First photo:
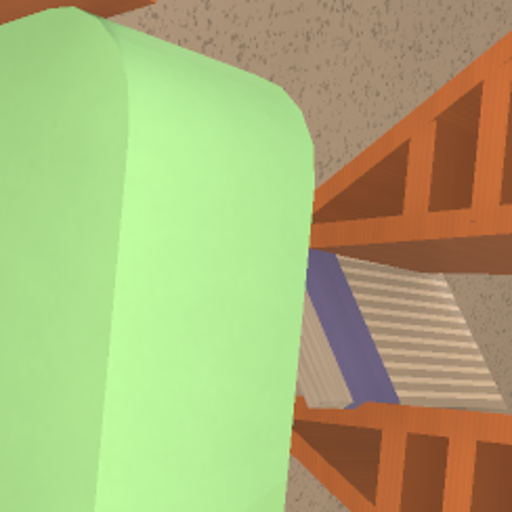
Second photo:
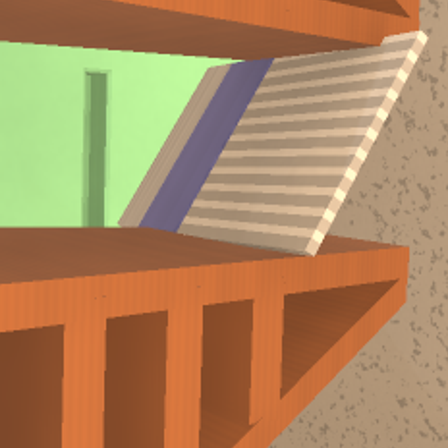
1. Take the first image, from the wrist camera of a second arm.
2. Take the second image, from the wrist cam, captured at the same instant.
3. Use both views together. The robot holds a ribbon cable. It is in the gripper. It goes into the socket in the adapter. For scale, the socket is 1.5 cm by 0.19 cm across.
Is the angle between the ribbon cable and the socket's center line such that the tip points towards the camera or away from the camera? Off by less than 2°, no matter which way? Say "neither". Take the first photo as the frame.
neither
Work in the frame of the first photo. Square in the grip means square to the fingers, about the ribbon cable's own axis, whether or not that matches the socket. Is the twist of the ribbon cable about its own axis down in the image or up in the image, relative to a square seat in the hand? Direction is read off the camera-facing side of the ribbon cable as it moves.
Up
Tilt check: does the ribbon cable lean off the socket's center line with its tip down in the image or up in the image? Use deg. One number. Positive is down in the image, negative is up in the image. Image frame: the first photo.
2
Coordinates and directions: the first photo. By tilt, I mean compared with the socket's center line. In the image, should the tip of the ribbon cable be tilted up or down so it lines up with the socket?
up
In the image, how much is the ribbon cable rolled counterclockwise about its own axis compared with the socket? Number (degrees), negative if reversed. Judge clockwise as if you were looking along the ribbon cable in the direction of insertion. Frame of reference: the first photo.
-31
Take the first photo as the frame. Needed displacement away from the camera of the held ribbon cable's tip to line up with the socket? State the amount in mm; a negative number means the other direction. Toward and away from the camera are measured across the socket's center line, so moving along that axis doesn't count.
-2
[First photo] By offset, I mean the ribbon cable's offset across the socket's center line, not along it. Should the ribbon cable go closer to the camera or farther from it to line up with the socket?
Closer
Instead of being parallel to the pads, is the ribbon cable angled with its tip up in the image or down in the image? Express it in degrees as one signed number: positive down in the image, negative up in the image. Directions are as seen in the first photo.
2
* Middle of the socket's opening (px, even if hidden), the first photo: (196,326)
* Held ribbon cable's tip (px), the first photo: (280,320)
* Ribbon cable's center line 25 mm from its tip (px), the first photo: (463,338)
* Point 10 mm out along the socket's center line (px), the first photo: (288,339)
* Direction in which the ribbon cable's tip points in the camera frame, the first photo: [-0.80, -0.03, -0.60]
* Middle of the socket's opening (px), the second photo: (96,161)
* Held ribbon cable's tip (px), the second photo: (169,147)
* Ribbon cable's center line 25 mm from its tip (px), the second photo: (358,140)
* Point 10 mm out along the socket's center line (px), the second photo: (146,165)
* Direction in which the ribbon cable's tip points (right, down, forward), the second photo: [-0.53, -0.04, 0.84]
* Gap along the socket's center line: 11 mm
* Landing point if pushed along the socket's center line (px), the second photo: (113,145)
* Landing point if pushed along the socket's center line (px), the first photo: (182,305)
